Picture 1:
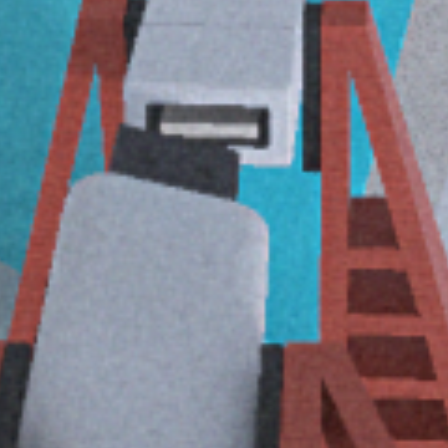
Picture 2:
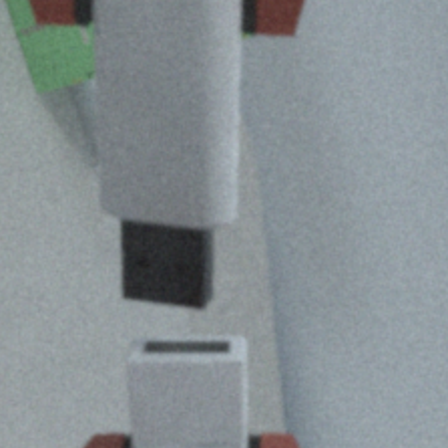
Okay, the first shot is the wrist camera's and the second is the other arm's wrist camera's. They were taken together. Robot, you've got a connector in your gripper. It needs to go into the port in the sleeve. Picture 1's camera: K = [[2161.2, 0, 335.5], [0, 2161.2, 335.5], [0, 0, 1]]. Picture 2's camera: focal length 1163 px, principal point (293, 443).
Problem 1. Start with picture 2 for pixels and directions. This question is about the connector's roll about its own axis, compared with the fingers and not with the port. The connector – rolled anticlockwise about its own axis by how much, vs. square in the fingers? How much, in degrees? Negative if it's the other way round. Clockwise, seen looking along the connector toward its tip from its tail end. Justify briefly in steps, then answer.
Across its tip, its midline runs from (127, 293) to (208, 305)
Square in the fingers, that would run from (124, 297) to (210, 301)
So it's rolled about 15° clockwise
Answer: -15

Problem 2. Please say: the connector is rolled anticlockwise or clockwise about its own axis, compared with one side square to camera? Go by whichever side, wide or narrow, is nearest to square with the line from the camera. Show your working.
Across its tip, its midline runs from (127, 293) to (208, 305)
Square to the camera, that would run from (124, 299) to (210, 300)
So it's rolled about 20° clockwise
Answer: clockwise

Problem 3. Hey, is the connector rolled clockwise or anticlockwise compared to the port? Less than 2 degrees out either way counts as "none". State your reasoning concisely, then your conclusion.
Across its tip, its midline runs from (127, 293) to (208, 305)
Matched to the port, that would run from (124, 297) to (210, 301)
So it's rolled about 15° clockwise
Answer: clockwise
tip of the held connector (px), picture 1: (175, 155)
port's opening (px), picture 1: (207, 125)
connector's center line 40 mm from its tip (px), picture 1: (144, 406)
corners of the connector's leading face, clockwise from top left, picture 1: (118, 121), (242, 150), (230, 189), (109, 161)
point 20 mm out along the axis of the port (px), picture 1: (186, 229)
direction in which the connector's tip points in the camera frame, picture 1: [0.00, -0.57, 0.82]
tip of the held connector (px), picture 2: (167, 299)
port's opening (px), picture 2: (187, 347)
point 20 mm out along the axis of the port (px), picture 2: (180, 207)
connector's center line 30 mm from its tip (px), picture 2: (166, 77)
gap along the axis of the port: 6.9 mm
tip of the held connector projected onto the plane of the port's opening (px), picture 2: (170, 346)
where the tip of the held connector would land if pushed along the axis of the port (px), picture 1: (183, 121)
